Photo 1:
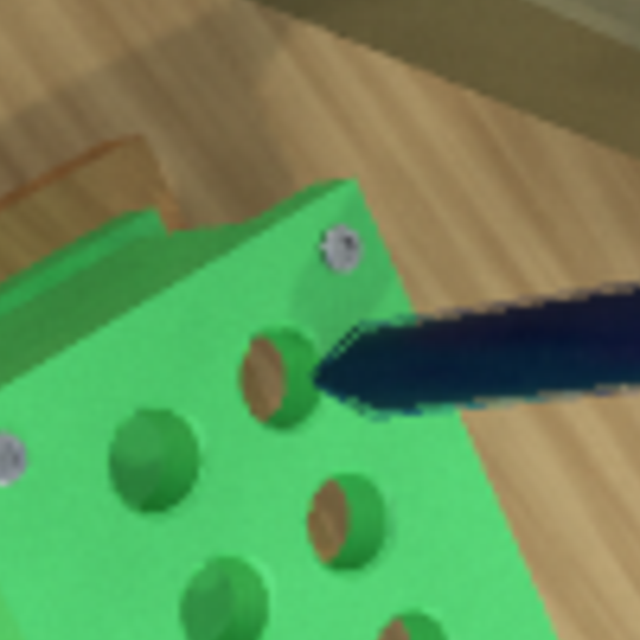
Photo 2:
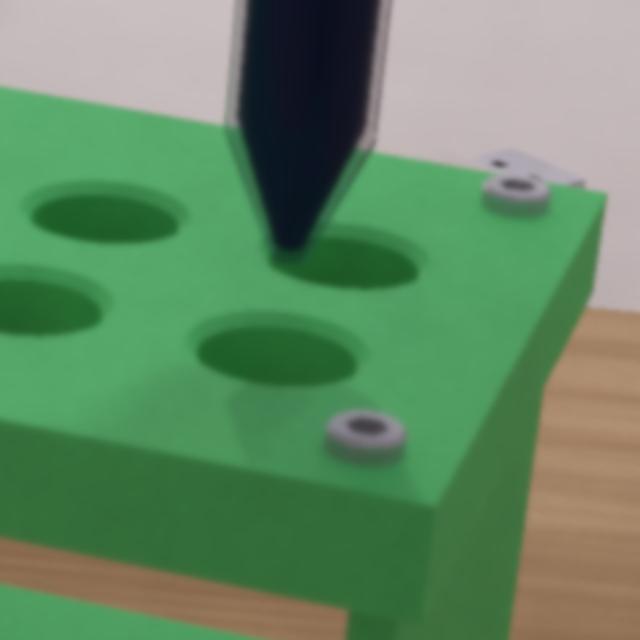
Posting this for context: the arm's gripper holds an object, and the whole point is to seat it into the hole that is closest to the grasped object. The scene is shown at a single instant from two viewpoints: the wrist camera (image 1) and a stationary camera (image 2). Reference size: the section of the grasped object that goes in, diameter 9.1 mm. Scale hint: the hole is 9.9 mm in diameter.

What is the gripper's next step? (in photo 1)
Tilt the object's tail end 3.7° down in the image and 4.1° towards the camera, pivoting on its tip. Then guide it straight in.
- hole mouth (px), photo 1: (286, 377)
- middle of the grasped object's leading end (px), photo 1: (319, 377)
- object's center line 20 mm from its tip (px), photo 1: (457, 359)
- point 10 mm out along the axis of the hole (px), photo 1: (344, 376)
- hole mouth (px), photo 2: (277, 347)
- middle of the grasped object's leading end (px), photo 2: (287, 255)
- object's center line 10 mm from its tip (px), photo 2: (303, 104)
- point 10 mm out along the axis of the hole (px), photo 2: (293, 194)
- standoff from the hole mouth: 6.0 mm
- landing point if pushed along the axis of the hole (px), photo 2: (278, 347)
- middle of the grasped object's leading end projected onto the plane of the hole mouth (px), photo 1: (285, 378)
